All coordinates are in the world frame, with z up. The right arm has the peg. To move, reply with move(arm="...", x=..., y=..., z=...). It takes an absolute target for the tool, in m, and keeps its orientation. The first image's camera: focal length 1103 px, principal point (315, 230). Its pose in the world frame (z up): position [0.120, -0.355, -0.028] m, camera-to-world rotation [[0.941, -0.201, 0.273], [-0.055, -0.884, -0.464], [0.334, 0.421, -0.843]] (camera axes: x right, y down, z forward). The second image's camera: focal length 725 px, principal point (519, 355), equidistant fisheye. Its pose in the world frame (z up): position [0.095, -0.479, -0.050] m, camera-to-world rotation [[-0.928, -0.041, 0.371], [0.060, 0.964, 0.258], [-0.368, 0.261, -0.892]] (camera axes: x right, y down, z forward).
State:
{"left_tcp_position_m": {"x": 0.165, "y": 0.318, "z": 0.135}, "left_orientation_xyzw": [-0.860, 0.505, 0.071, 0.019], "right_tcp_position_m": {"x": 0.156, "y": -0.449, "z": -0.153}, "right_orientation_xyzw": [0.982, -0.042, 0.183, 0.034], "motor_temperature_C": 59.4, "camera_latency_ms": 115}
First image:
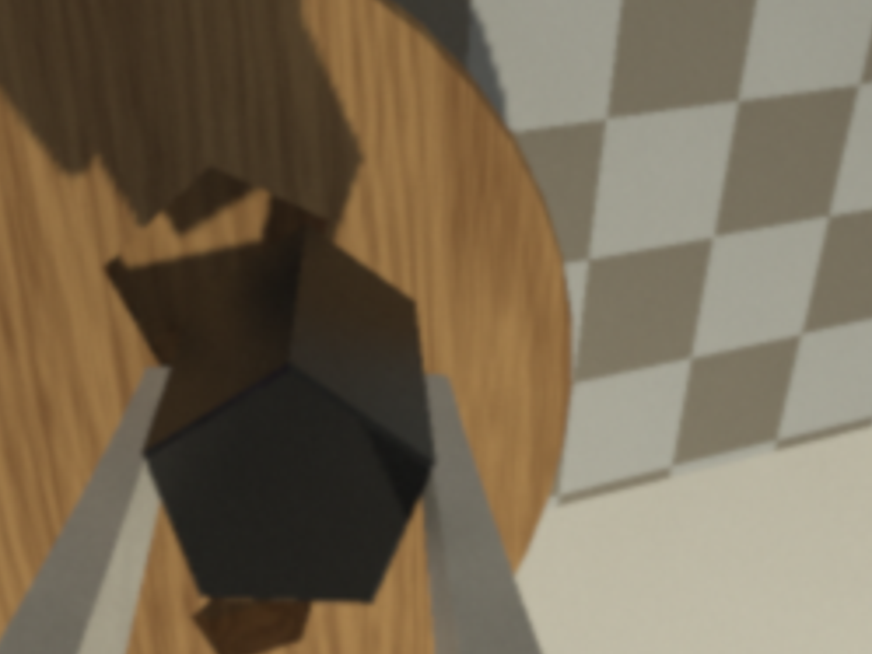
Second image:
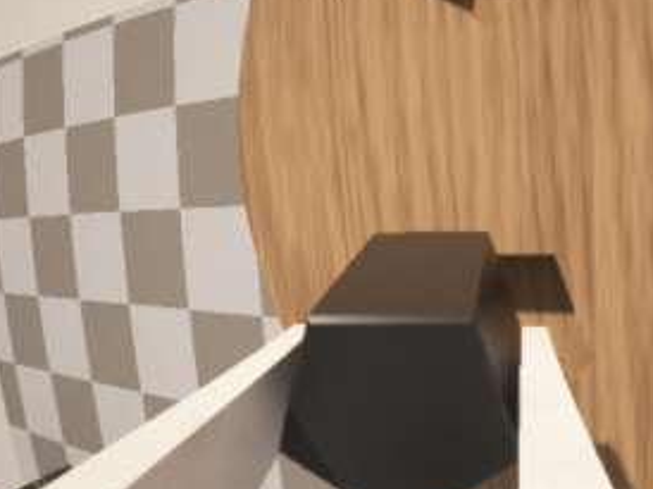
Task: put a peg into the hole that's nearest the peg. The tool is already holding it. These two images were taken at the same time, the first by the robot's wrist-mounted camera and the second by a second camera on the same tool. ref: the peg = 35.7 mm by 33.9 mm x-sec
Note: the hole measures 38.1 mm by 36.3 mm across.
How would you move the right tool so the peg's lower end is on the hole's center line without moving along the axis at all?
move(arm="right", x=0.145, y=-0.441, z=-0.153)

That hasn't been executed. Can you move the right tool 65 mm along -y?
move(arm="right", x=0.156, y=-0.514, z=-0.153)

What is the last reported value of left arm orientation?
[-0.860, 0.505, 0.071, 0.019]
